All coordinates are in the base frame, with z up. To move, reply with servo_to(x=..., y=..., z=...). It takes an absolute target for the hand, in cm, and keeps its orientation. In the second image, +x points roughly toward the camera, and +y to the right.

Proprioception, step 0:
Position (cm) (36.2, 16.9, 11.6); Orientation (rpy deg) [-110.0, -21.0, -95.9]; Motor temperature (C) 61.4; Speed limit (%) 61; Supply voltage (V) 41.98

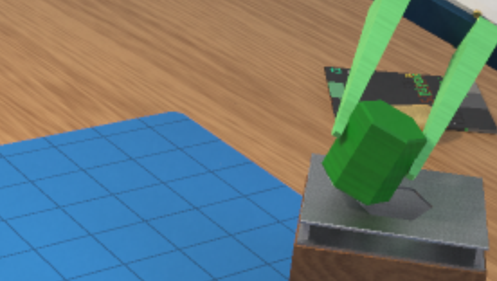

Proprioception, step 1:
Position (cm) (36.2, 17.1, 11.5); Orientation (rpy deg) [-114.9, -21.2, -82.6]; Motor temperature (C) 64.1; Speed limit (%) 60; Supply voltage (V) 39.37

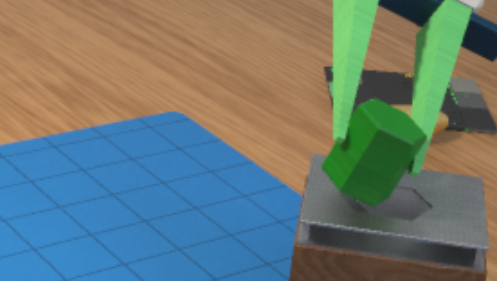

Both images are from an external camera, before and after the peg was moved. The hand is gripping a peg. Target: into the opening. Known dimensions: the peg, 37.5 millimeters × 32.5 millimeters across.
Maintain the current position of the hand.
servo_to(x=36.2, y=17.1, z=11.5)
